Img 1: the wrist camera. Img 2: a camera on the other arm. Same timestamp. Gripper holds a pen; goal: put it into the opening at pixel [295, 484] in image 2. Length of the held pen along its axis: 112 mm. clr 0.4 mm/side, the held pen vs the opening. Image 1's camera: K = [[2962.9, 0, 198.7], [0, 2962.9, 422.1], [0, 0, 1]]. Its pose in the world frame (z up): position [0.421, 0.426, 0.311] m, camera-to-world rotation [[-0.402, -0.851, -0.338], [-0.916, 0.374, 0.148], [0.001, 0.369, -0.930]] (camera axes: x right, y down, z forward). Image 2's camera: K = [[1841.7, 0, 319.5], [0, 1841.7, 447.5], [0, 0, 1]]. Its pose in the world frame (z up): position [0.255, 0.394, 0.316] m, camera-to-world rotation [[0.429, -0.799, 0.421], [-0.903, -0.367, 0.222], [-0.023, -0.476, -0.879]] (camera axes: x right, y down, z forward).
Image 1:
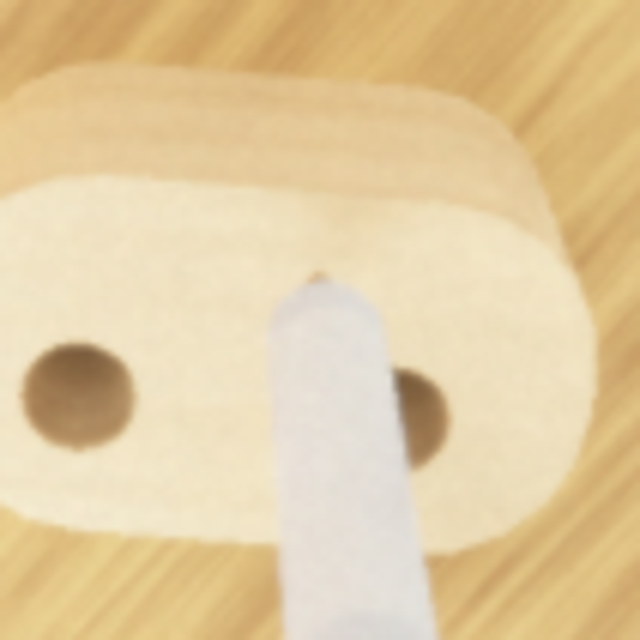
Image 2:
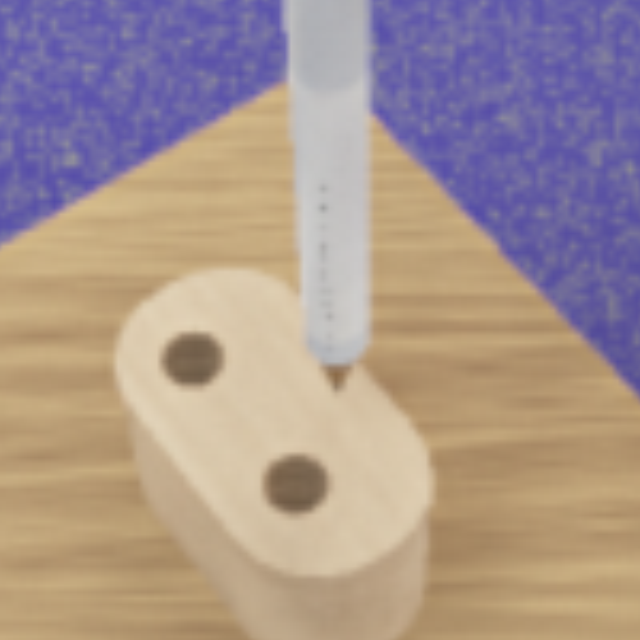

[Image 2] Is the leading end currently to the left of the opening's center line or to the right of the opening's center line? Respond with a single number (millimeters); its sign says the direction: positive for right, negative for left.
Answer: 5.7
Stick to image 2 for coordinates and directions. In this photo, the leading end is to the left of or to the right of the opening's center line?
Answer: right
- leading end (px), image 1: (317, 275)
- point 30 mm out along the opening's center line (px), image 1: (422, 602)
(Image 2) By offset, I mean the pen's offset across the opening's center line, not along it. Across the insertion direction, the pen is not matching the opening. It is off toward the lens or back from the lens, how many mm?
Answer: Back from the lens, 11.6 mm.
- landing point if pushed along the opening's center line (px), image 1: (316, 265)
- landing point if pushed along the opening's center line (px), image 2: (338, 399)
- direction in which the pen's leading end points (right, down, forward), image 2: [0.02, 0.48, 0.88]
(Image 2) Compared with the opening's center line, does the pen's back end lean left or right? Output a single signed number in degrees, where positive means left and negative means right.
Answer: 0
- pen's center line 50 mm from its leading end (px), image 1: (353, 581)
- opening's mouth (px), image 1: (392, 421)
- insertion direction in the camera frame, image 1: [0.00, -0.37, 0.93]
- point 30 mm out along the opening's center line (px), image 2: (286, 356)
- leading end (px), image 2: (337, 390)
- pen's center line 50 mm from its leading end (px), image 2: (330, 138)
